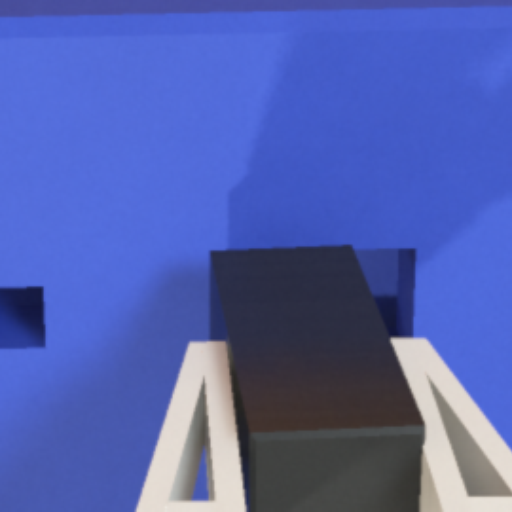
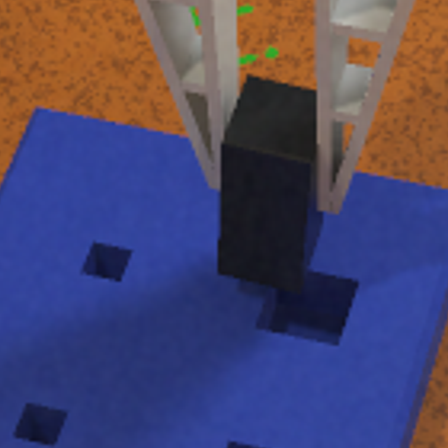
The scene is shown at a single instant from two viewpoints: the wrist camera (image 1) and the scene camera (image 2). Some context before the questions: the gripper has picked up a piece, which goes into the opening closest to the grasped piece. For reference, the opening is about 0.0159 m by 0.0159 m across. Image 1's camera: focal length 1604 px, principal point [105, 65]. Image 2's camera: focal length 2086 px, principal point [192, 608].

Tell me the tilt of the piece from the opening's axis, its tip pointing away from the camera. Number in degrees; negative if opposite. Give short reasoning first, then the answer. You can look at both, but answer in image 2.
If it were straight, the piece would be seen about 41° from end-on
It's seen about 37° from end-on
Its rear end leans 41 - 37 = 4° towards the camera, so its tip points away from the camera
=> +4

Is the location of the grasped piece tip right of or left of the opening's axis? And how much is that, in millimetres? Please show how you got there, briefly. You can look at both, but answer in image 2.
Tip at [269, 252], opening at [307, 304]
Gap along the axis ≈ 7.3 mm
Pushed straight in, it lands at [269, 278]
Its miss has a component of 38.3 px left
Scale that way ≈ 5.37 px/mm
Offset = 38.3 / 5.37 = 7.1 mm
=> Left, 7.1 mm

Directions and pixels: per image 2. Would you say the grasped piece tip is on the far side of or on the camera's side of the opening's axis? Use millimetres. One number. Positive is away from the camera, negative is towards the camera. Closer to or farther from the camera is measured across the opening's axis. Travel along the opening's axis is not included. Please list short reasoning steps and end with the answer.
Image 2: tip at [269, 252], opening at [307, 304]
Image 1: tip at [279, 308], opening at [345, 312]
Let g be the gap along the axis, d the offset away from image 2's camera, and s the offset to the right in image 2
s ≈ -7.1 mm
In image 2 it looks 9.3 mm out along the axis: 0.63 g + 0.78 d + 0.01 s = 9.3
In image 1 it looks -2.3 mm out along the axis: 0.46 g - 0.89 d + 0.02 s = -2.3
Solving: g = 7.2 mm, d = 6.2 mm
=> +6.2

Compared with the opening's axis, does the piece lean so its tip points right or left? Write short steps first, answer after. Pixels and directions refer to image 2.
Tip at [269, 252]
30 mm back along its center line: [277, 144]
If it were straight, that would be at [270, 137]
The difference has a component of 6.7 px right
At about 5.83 px/mm, that's 6.7 / 5.83 = 1.1 mm
Its rear end leans asin(1.1 / 30) = 2° that way, so its tip points left
=> Left
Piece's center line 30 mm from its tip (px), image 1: [323, 462]
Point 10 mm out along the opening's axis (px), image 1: [357, 352]
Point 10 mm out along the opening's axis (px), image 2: [308, 269]
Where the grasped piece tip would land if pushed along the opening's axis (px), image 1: [273, 280]
